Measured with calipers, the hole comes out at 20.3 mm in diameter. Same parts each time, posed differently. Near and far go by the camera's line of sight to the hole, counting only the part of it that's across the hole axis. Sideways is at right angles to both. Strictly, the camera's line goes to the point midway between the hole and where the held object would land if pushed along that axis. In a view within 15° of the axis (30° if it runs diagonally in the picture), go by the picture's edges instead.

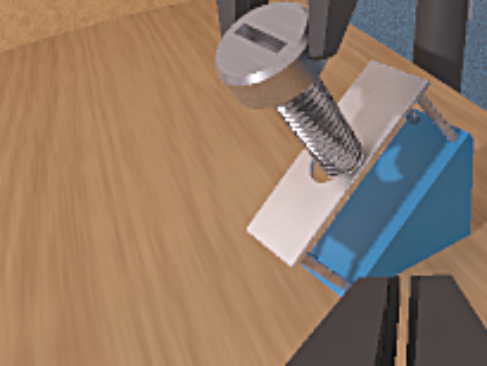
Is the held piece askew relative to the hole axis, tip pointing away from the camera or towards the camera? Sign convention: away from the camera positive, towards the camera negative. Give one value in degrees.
6
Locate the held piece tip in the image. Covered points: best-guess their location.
(342, 158)

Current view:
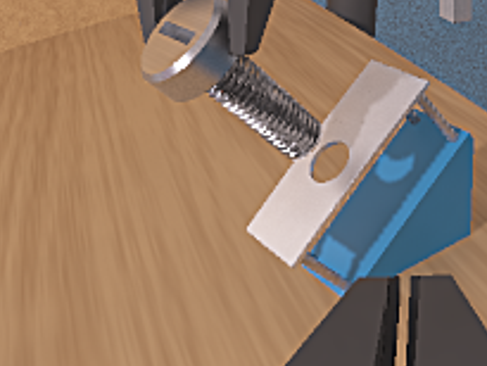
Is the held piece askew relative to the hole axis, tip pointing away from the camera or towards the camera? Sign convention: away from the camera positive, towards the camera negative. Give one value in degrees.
0
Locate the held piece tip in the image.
(303, 139)

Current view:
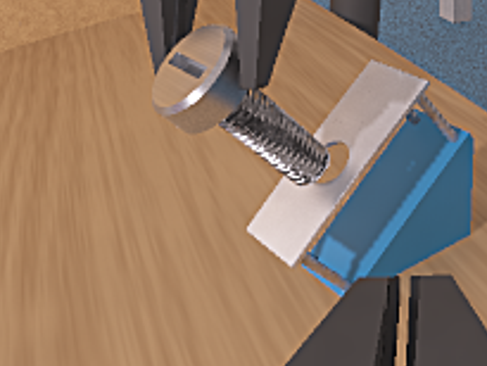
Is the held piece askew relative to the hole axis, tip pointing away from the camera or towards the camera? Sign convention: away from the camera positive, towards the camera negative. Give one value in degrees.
0
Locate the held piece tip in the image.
(311, 166)

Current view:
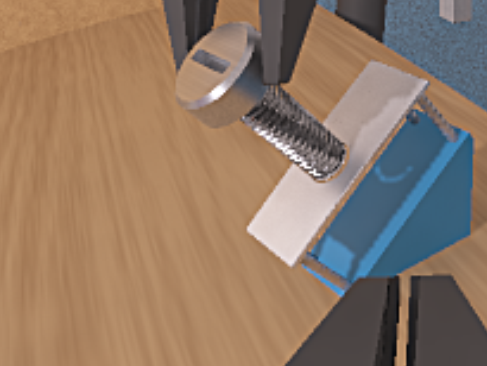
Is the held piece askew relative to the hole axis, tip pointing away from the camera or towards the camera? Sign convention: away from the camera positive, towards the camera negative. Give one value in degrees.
0
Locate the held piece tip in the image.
(328, 160)

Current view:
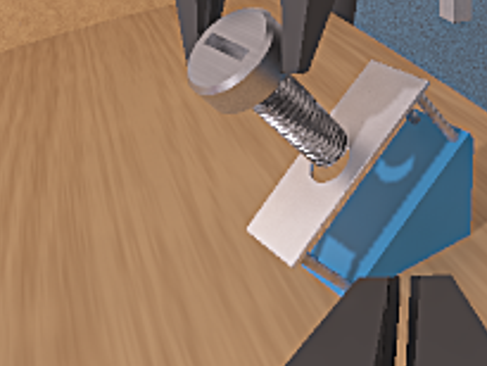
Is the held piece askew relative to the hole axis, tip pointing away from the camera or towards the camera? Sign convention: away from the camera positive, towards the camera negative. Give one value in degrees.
5
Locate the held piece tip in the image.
(329, 148)

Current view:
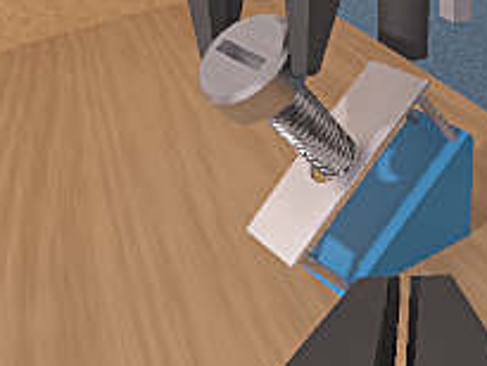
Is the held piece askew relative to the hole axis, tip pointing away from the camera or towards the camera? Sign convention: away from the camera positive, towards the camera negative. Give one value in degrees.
7
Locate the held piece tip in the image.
(337, 158)

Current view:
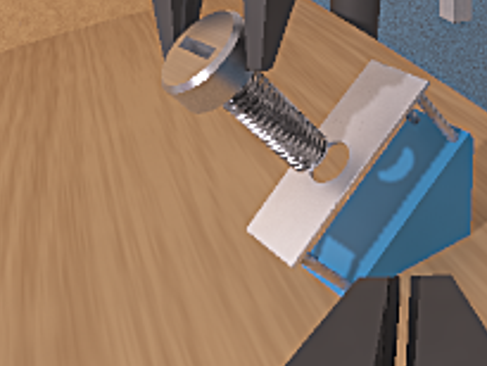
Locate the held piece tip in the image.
(310, 154)
